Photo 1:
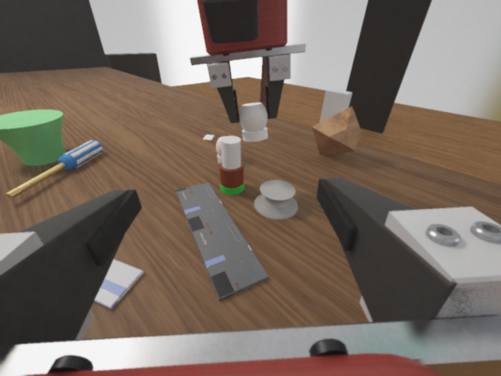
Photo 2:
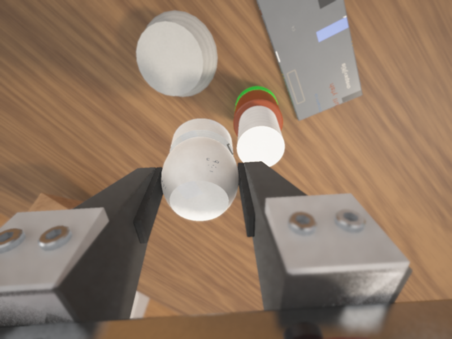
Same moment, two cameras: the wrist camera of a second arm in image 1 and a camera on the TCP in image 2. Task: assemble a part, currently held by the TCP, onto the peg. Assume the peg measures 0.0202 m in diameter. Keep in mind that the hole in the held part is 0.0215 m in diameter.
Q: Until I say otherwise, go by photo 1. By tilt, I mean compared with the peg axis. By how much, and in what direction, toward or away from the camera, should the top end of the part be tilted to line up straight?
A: 8.2° toward the camera
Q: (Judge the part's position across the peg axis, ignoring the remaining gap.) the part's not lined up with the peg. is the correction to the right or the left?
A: to the left
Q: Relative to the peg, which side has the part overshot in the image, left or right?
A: Right
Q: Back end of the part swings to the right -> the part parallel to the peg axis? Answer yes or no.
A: yes
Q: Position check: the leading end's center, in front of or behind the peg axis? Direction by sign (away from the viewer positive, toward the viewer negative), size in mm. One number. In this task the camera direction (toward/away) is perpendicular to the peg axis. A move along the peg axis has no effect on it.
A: -2.3
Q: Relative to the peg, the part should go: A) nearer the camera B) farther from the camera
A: B
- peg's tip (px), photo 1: (230, 139)
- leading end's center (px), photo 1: (255, 138)
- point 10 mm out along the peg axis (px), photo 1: (230, 130)
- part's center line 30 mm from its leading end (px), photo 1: (252, 107)
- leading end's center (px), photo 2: (202, 144)
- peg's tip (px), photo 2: (260, 148)
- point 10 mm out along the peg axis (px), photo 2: (261, 159)
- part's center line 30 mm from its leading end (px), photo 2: (199, 196)
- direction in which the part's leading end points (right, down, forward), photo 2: [-0.04, -0.64, 0.77]
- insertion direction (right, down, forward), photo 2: [0.09, -0.52, 0.85]
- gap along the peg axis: 2.5 mm
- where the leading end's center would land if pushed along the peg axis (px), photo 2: (203, 142)
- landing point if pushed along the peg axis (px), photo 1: (255, 140)
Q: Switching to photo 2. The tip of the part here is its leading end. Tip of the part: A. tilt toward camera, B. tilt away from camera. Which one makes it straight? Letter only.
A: B
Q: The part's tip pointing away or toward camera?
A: toward
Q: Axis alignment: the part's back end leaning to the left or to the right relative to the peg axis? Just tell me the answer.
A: right
